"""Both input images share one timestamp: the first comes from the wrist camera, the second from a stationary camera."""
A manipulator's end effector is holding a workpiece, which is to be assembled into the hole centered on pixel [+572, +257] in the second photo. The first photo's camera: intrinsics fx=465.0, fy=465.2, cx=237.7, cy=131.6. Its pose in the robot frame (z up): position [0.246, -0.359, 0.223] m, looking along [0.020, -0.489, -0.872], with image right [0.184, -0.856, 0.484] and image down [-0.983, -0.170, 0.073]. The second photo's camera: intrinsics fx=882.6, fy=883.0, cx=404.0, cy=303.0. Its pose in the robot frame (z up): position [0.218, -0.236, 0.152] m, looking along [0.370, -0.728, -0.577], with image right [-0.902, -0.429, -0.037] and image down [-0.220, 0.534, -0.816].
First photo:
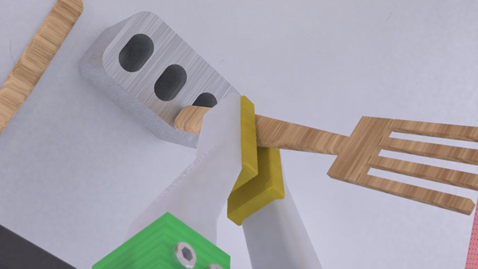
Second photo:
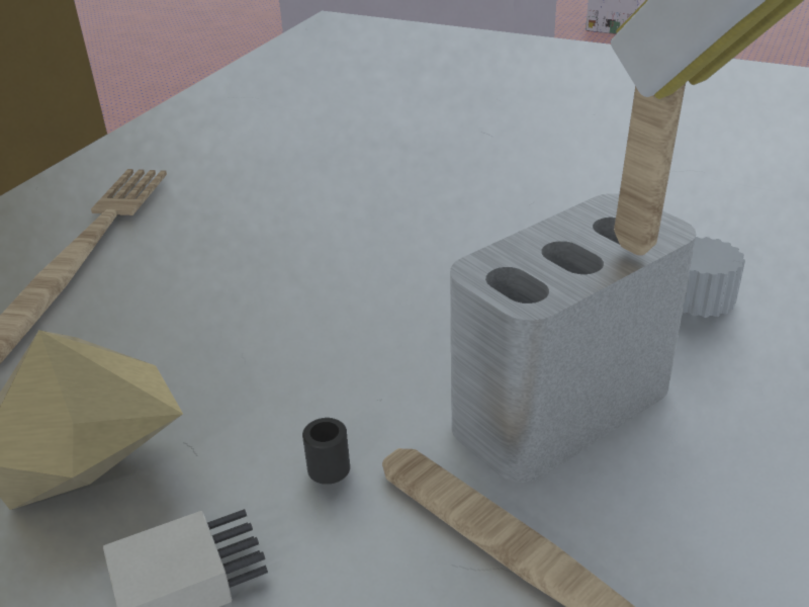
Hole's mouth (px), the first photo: [170, 82]
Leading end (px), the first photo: [181, 117]
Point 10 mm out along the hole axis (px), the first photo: [179, 82]
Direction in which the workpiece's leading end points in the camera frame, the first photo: [-0.51, -0.10, 0.85]
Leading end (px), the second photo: [633, 249]
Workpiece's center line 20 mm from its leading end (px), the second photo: [644, 179]
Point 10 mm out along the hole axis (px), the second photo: [574, 224]
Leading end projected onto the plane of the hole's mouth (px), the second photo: [632, 254]
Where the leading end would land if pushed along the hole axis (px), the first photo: [179, 116]
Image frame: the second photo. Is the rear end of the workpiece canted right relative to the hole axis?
Yes
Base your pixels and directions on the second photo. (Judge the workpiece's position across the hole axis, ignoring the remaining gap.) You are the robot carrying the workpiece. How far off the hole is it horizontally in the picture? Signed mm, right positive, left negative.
+15.3 mm
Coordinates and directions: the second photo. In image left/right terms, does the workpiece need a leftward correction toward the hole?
Yes
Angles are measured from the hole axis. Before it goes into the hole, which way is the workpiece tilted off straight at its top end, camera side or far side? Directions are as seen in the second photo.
Far side
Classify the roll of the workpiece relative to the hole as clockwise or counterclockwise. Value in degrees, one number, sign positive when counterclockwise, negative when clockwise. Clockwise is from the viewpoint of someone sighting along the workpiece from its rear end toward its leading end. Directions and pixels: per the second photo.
0
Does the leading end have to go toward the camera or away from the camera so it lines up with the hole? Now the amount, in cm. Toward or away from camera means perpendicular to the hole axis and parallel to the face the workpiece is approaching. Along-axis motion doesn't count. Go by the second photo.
0.42 cm toward
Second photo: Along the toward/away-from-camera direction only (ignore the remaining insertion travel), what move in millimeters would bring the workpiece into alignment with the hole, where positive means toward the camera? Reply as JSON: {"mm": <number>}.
{"mm": 4.2}
